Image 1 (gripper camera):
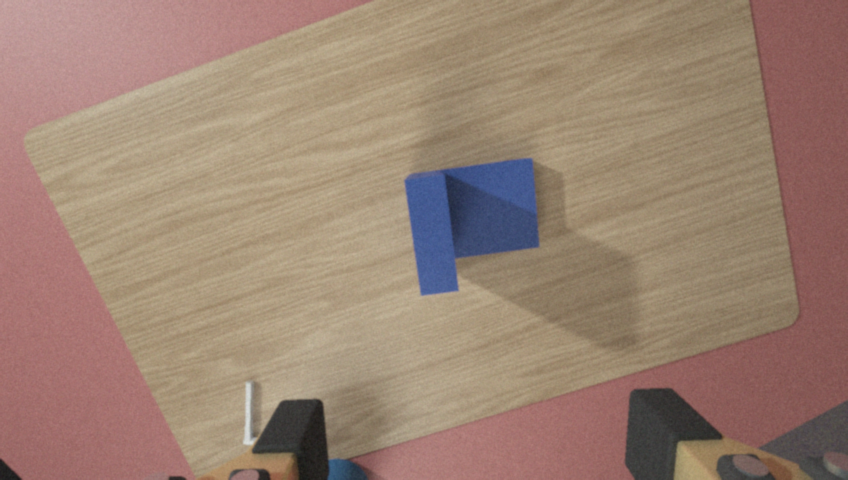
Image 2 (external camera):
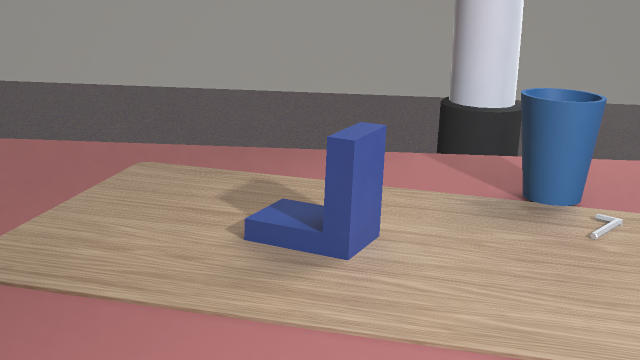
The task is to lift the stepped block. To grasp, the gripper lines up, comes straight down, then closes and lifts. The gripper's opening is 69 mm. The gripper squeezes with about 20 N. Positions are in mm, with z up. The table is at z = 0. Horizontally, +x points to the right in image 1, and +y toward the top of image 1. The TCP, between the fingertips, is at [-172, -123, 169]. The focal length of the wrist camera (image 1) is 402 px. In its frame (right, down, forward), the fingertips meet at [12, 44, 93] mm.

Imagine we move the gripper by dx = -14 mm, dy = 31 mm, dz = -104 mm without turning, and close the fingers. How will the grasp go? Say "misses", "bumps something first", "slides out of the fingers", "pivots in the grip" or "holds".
holds

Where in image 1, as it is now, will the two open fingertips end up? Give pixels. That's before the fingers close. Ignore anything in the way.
[346, 228] and [493, 223]

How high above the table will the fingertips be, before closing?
65 mm
